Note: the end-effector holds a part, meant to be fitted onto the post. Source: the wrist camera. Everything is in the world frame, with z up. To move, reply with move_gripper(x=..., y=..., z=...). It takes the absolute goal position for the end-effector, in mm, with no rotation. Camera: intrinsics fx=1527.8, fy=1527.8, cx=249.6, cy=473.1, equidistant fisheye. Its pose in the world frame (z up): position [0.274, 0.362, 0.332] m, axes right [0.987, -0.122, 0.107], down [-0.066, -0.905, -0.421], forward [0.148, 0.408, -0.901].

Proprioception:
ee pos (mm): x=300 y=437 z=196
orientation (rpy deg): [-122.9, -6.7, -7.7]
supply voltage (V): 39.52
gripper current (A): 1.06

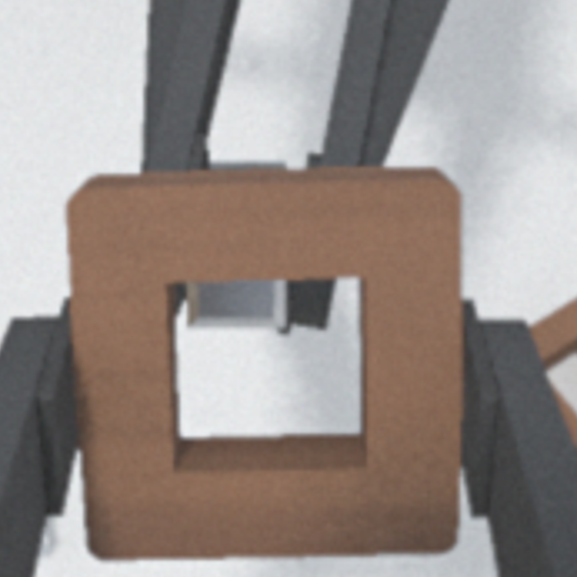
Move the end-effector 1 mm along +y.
move_gripper(x=300, y=438, z=196)
